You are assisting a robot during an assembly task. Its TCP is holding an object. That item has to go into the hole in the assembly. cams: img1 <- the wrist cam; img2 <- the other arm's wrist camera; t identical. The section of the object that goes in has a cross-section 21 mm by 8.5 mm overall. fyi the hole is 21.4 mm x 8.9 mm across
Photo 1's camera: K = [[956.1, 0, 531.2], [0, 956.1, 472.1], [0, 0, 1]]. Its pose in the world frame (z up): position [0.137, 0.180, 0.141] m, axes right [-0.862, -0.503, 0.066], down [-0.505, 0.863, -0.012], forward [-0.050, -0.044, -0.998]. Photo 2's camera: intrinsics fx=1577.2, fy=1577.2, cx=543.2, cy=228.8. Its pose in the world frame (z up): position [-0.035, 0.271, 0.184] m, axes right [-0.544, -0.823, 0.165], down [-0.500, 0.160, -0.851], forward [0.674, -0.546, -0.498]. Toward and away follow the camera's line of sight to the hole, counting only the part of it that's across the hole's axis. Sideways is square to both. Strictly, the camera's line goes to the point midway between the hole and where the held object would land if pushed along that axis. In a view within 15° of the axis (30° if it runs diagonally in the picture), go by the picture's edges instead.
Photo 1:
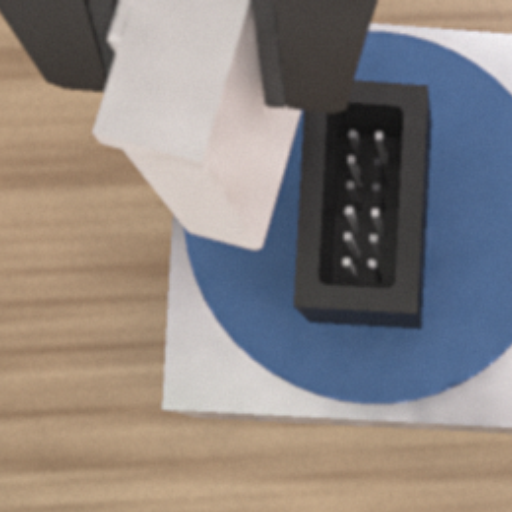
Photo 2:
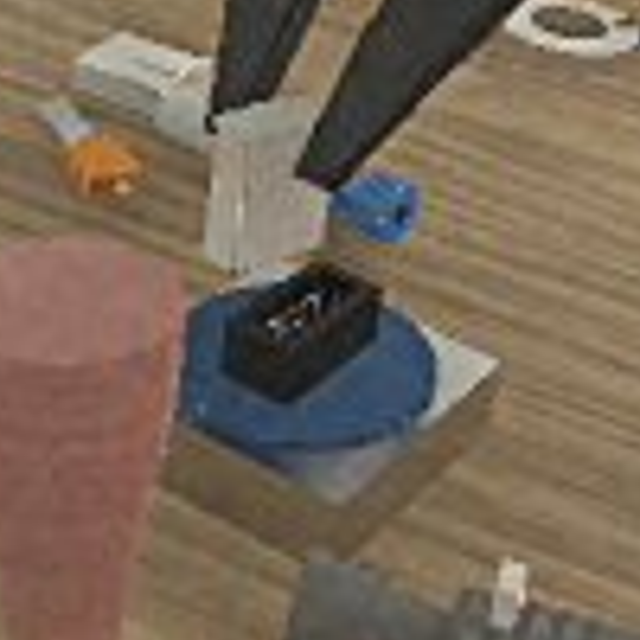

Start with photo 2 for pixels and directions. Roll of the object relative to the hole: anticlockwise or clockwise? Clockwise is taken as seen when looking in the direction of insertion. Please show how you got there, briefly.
Across its lower end, its midline runs from x=246, y=238 to x=278, y=260
Matched to the hole, that would run from x=243, y=240 to x=281, y=259
So it's rolled about 11° clockwise
Answer: clockwise
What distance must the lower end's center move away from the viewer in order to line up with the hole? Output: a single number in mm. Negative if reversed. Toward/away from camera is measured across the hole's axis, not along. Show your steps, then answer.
Photo 2: lower end at x=262, y=249, hole at x=306, y=302
Photo 1: lower end at x=248, y=152, hole at x=361, y=194
Let g be the gap along the axis, d the offset away from photo 2's camera, and s the offset to the right in photo 2
s ≈ -8.5 mm
In photo 2 it looks 8.4 mm out along the axis: 0.83 g + 0.56 d + 0.01 s = 8.4
In photo 1 it looks 8.1 mm out along the axis: 0.31 g + 0.94 d + 0.18 s = 8.1
Solving: g = 4.3 mm, d = 8.8 mm
Answer: -8.8
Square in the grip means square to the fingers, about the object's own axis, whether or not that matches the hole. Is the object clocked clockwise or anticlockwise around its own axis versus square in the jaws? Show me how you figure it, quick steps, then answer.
Across its lower end, its midline runs from x=246, y=238 to x=278, y=260
Square in the fingers, that would run from x=242, y=240 to x=281, y=259
So it's rolled about 12° clockwise
Answer: clockwise
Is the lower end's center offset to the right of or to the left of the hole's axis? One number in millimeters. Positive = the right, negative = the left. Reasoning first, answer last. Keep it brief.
Lower end at x=262, y=249, hole at x=306, y=302
Gap along the axis ≈ 4.3 mm
Pushed straight in, it lands at x=260, y=270
Its miss has a component of 49.0 px to the left
Scale that way ≈ 5.8 px/mm
Offset = 49.0 / 5.8 = 8.4 mm
Answer: -8.4
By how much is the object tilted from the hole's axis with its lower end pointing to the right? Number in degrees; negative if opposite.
-3
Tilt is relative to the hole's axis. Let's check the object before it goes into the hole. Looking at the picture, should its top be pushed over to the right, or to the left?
Left
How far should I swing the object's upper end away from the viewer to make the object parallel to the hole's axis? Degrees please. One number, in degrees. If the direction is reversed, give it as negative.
-2
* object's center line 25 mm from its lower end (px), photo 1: x=189, y=29
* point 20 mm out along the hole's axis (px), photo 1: x=337, y=131
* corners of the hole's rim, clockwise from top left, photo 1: x=327, y=100, x=404, y=105, x=395, y=289, x=317, y=284
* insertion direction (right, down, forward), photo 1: [-0.07, 0.01, 1.00]
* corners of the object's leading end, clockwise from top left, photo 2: x=199, y=253, x=290, y=225, x=322, y=246, x=231, y=276
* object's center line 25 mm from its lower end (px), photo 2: x=282, y=122
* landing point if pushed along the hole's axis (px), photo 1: x=257, y=165
